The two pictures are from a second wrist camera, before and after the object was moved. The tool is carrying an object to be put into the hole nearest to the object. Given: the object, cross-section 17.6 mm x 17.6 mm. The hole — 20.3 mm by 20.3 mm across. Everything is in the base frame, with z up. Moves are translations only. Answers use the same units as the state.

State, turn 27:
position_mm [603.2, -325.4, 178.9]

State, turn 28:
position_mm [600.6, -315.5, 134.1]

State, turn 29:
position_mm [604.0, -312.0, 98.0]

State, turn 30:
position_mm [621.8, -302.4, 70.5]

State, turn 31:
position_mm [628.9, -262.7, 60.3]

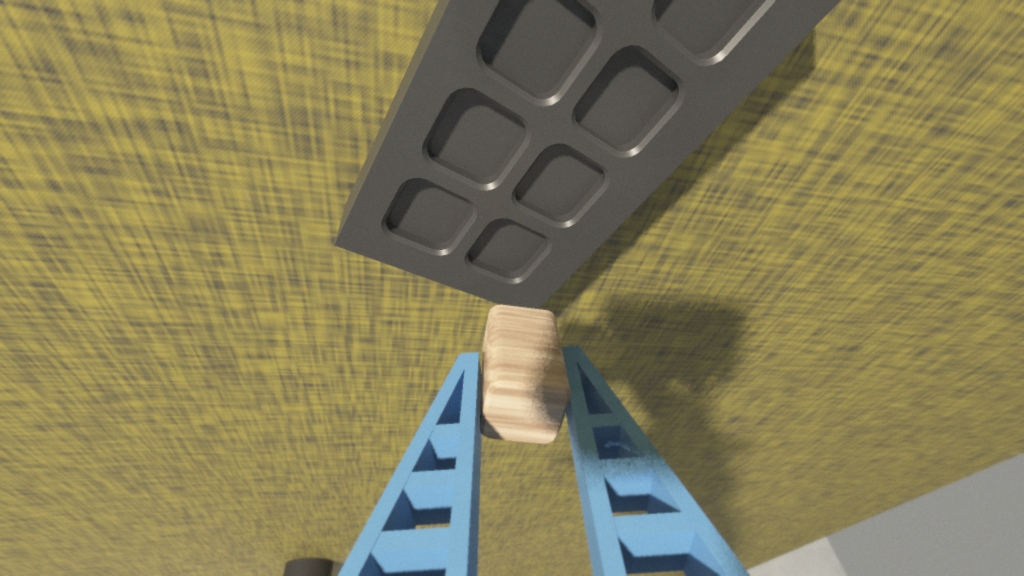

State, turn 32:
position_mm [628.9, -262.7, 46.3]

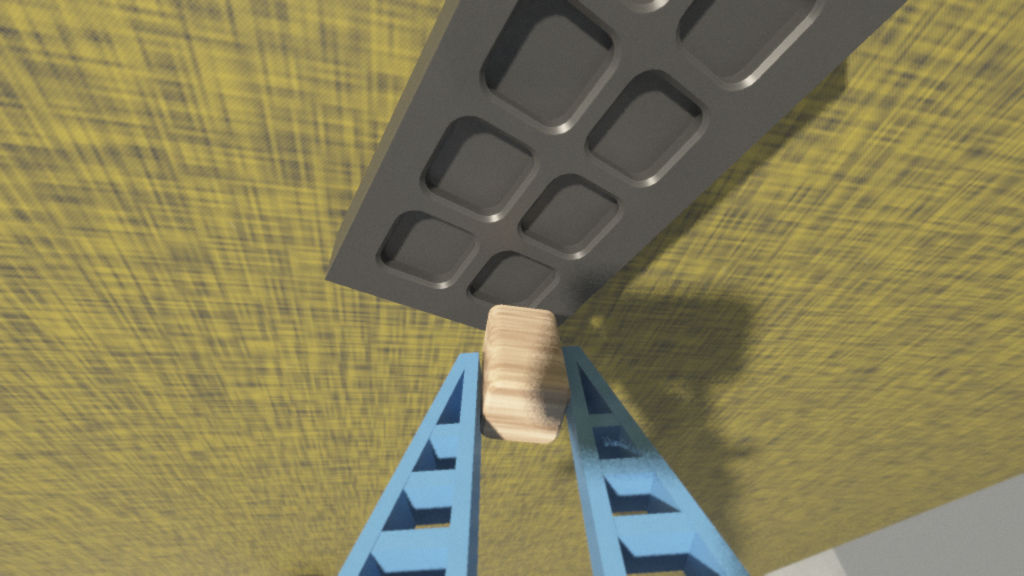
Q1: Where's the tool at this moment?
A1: [628.9, -262.7, 46.3]
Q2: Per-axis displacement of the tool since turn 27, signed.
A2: [25.7, 62.7, -132.6]
